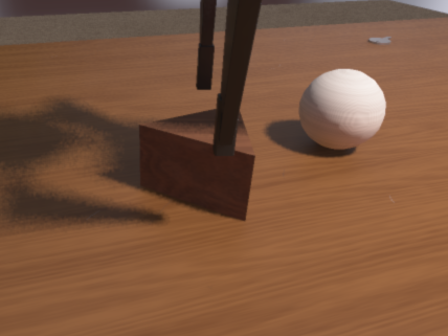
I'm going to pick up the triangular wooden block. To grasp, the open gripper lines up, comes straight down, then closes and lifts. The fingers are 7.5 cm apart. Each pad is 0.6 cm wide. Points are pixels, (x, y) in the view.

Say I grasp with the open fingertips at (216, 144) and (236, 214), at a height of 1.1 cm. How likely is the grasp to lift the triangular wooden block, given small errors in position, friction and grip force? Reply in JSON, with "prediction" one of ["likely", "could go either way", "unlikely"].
{"prediction": "could go either way"}
